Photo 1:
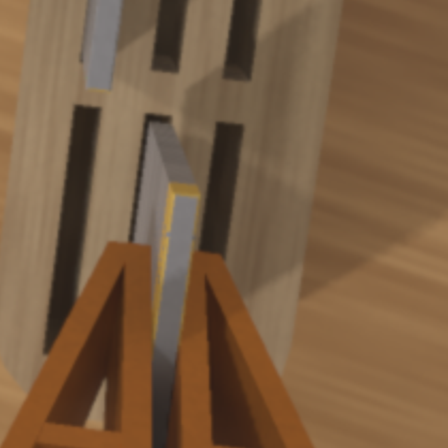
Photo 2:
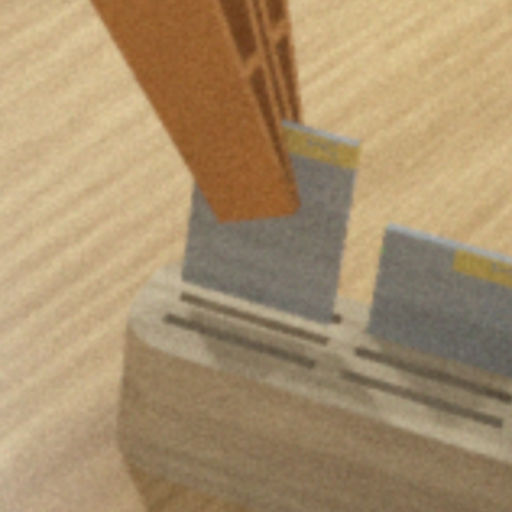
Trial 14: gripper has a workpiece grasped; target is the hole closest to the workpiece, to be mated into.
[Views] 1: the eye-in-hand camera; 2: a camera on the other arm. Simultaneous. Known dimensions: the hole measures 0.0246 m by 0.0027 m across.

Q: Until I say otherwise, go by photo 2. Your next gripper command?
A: It's lined up and straight, so guide it straight in.
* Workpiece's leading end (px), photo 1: [144, 249]
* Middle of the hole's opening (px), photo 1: [142, 241]
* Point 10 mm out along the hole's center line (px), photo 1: [147, 267]
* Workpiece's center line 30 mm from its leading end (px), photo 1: [163, 341]
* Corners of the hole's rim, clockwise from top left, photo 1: [144, 112], [173, 115], [139, 367], [111, 363]
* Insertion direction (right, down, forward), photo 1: [0.10, -0.16, 0.98]
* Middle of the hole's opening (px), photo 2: [253, 318]
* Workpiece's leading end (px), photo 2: [255, 300]
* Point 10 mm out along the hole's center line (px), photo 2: [260, 265]
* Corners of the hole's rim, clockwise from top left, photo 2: [182, 291], [331, 338], [326, 346], [176, 300]
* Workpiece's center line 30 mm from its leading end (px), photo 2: [280, 134]
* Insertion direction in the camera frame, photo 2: [-0.04, 0.87, 0.50]
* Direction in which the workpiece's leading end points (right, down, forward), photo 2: [-0.05, 0.87, 0.50]
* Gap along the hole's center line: 3.5 mm
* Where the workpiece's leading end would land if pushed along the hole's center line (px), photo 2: [253, 319]
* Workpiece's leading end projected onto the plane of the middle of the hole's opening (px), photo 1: [142, 241]
